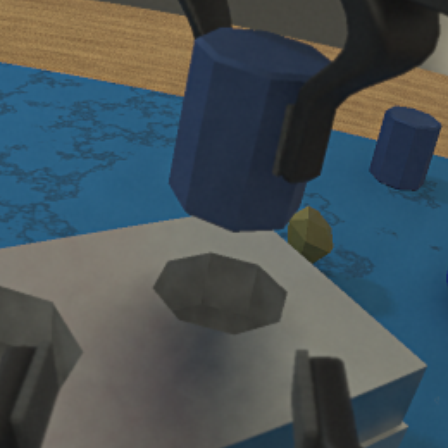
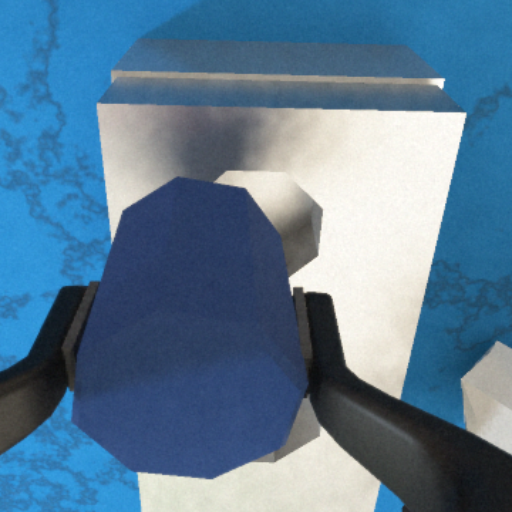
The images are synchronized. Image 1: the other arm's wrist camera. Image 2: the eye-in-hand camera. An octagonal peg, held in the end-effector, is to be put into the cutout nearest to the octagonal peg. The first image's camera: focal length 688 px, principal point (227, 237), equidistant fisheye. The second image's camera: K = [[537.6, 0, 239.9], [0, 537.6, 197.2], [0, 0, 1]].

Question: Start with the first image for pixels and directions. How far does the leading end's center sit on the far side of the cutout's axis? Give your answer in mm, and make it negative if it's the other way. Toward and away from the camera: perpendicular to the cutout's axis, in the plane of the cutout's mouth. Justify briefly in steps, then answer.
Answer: The first image: leading end at (233, 198), cutout at (221, 290)
The second image: leading end at (197, 247), cutout at (253, 231)
Let g be the gap along the axis, d the offset away from the first image's camera, and s the offset to the right in the first image
s ≈ -1.4 mm
In the first image it looks 23.6 mm out along the axis: 0.82 g + 0.57 d = 23.6
In the second image it looks 3.1 mm out along the axis: 0.53 g - 0.55 d - 0.64 s = 3.1
Solving: g = 18.9 mm, d = 14.2 mm
Answer: 14.2
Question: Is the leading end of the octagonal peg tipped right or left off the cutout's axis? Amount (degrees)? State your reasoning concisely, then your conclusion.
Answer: Leading end at (233, 198)
30 mm back along its center line: (258, 92)
If it were straight, that would be at (255, 89)
The difference has a component of 4.2 px right
At about 4.2 px/mm, that's 4.2 / 4.2 = 1.0 mm
Its back end leans asin(1.0 / 30) = 2° that way, so its leading end points left
Answer: left, 2°
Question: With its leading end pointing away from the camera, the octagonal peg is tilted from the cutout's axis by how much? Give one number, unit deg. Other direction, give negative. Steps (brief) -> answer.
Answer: Leading end at (233, 198)
30 mm back along its center line: (258, 92)
If it were straight, that would be at (255, 89)
The difference has a component of 1.6 px towards the camera
At about 1.28 px/mm, that's 1.6 / 1.28 = 1.2 mm
Its back end leans asin(1.2 / 30) = 2° that way, so its leading end points away from the camera
Answer: 2
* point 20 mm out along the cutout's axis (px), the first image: (235, 222)
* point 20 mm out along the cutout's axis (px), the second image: (254, 281)
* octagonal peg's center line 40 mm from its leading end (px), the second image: (188, 404)
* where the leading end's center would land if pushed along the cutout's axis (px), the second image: (204, 202)
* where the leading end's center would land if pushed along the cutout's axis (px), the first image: (221, 260)
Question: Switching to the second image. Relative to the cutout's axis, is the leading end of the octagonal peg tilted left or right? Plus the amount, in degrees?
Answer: left, 3°
